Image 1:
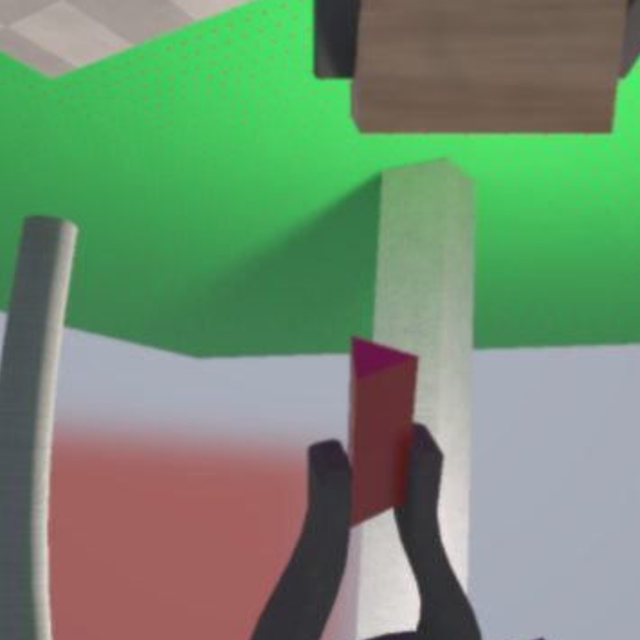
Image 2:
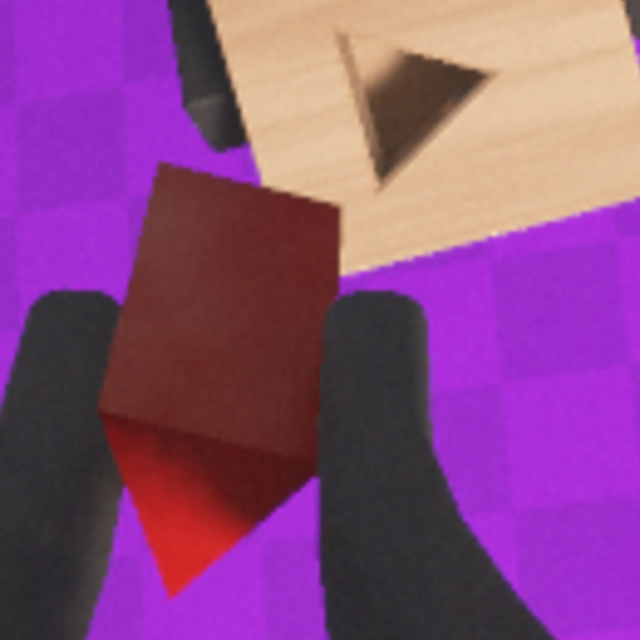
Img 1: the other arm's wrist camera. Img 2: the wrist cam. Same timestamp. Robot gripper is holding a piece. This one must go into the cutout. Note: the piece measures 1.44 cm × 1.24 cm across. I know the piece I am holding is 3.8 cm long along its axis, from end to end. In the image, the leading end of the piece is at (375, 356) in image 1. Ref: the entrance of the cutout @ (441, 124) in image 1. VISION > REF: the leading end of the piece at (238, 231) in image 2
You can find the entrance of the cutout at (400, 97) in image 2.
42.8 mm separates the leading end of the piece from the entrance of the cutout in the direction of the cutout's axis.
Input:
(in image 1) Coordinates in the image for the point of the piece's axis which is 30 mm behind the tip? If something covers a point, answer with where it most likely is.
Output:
(369, 474)
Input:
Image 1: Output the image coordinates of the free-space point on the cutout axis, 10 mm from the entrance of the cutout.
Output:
(438, 182)
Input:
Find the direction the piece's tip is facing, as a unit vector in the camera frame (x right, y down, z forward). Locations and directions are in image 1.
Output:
[0.00, -0.87, -0.49]
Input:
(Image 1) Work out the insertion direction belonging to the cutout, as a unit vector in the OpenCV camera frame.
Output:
[0.00, -0.96, -0.28]
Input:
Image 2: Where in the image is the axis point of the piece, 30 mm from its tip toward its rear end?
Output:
(208, 429)
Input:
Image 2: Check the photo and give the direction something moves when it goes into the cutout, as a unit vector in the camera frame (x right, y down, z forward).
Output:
[0.07, -0.14, 0.99]
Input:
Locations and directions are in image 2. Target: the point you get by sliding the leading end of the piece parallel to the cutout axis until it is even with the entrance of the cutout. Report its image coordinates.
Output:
(297, 133)
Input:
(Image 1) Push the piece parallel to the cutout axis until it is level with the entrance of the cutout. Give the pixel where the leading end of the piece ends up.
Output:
(380, 123)
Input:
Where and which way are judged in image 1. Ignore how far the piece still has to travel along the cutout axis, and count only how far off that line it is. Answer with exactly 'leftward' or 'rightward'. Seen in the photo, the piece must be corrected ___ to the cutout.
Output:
rightward
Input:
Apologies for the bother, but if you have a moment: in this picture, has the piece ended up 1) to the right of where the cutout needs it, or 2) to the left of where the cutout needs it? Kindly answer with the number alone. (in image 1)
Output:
2
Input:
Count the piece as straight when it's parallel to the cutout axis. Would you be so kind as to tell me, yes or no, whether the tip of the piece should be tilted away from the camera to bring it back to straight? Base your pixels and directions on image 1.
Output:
Yes
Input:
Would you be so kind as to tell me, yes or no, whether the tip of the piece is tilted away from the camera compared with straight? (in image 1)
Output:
No
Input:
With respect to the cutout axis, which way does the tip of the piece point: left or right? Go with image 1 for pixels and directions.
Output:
Right
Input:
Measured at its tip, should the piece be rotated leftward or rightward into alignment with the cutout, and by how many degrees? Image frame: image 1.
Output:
Leftward, 2°
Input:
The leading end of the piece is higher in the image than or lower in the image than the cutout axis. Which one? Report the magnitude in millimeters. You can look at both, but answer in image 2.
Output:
Lower, 3.5 mm
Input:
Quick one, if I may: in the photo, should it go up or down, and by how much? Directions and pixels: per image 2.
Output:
Up, 3.5 mm
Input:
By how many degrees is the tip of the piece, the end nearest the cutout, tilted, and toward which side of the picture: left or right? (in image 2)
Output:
3° to the left
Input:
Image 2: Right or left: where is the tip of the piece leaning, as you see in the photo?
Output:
left
